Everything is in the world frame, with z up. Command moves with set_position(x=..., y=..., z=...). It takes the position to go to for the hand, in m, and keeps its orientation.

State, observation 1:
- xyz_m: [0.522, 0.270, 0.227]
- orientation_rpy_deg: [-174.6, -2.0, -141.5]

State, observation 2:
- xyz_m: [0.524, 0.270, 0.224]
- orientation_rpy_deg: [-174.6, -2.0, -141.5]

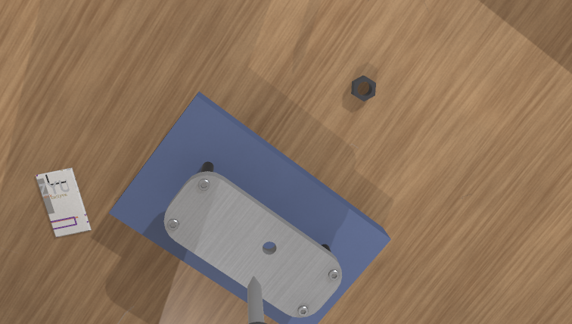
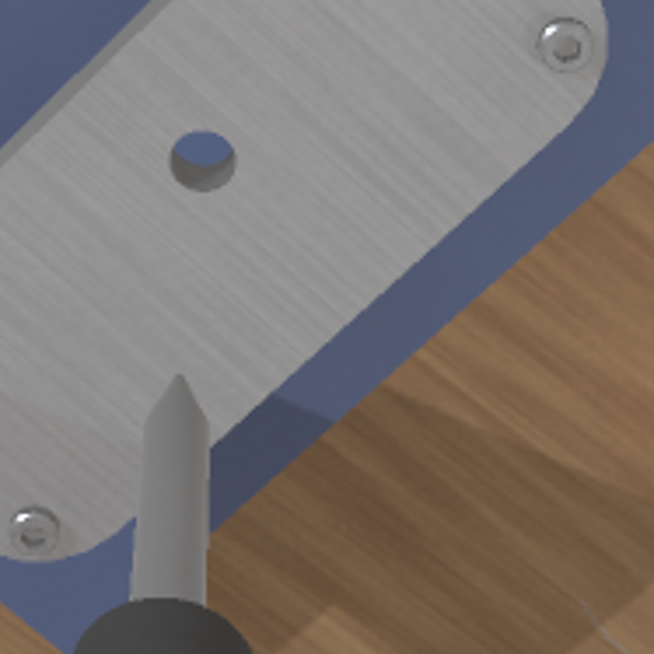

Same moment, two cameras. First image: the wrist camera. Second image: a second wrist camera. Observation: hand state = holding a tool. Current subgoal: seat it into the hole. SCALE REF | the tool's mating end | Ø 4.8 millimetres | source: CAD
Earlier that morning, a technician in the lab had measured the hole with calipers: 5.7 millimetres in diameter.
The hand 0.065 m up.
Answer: set_position(x=0.524, y=0.270, z=0.289)
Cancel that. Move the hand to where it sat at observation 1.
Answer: set_position(x=0.522, y=0.270, z=0.227)
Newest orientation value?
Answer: [-174.6, -2.0, -141.5]
